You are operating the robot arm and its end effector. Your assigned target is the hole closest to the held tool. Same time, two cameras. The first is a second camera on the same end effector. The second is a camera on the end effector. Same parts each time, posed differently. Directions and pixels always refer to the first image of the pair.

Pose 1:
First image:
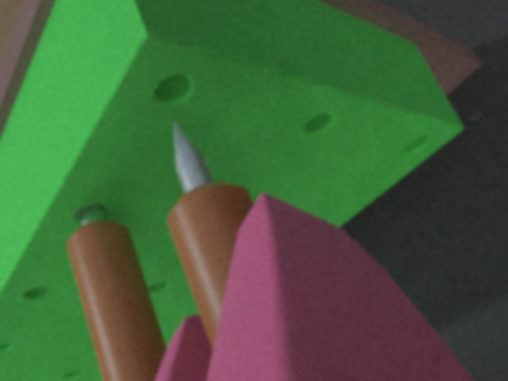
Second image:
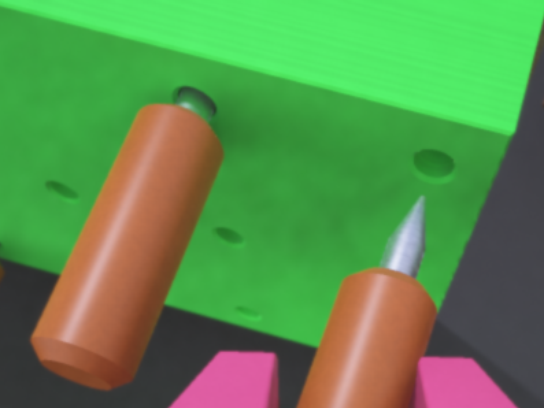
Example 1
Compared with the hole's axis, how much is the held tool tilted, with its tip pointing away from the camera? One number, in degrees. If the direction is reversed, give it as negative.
-3
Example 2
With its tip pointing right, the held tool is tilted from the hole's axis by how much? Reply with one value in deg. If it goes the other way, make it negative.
0
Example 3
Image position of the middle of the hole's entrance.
(174, 91)
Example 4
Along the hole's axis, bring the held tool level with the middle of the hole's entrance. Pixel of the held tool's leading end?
(163, 89)
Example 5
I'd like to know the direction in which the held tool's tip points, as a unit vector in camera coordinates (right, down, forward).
[-0.34, -0.90, 0.27]

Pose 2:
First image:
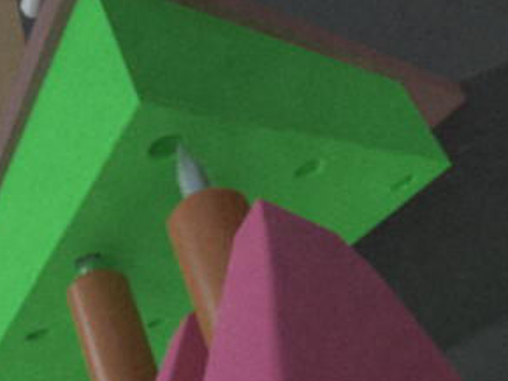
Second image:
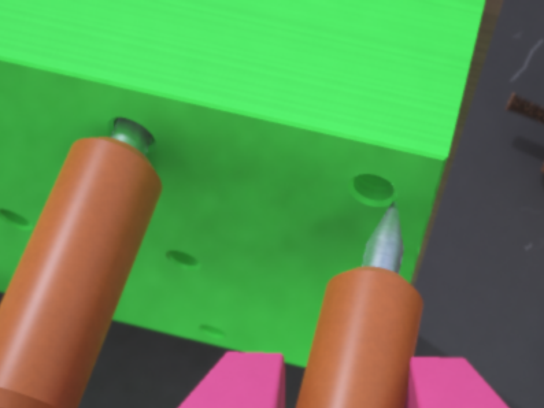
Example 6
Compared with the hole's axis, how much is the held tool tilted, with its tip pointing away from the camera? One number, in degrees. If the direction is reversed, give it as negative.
4
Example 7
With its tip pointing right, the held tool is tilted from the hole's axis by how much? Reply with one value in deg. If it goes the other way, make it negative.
1
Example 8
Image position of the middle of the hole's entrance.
(167, 149)
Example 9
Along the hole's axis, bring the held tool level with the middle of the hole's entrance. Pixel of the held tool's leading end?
(177, 135)
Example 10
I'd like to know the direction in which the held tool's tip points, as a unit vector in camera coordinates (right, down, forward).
[-0.32, -0.86, 0.41]

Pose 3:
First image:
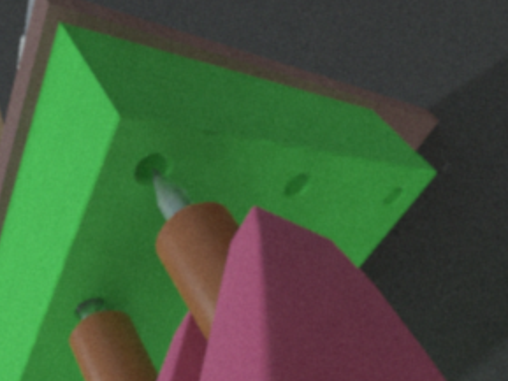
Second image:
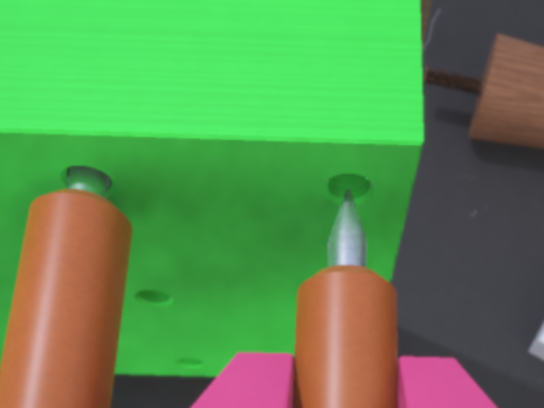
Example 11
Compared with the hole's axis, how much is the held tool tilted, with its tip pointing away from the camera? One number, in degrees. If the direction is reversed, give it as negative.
0
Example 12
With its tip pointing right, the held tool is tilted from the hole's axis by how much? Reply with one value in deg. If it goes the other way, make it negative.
0
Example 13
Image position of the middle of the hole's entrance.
(153, 169)
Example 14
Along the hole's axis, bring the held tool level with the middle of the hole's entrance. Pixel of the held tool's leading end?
(153, 169)
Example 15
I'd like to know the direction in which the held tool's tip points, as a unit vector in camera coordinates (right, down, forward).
[-0.47, -0.74, 0.48]

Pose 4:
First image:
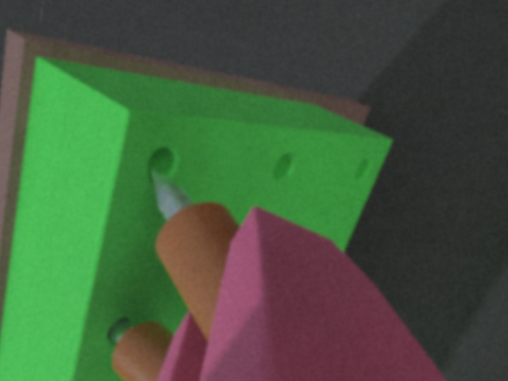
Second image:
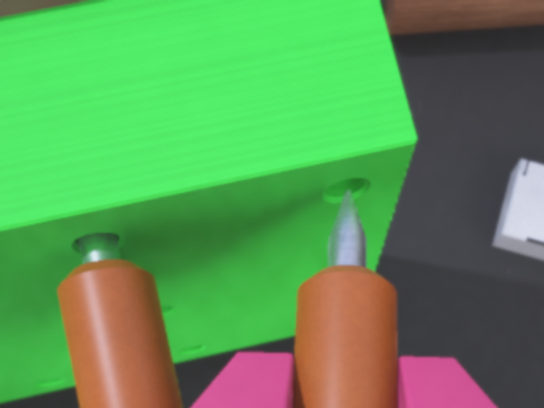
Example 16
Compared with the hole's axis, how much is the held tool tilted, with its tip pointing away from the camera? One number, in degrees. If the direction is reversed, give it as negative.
3
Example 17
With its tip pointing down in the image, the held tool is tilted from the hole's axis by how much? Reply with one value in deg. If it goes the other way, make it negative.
-18
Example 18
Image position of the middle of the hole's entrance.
(163, 165)
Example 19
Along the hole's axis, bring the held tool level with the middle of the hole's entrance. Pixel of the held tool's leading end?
(148, 166)
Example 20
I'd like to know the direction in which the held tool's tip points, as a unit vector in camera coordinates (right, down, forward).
[-0.47, -0.74, 0.48]
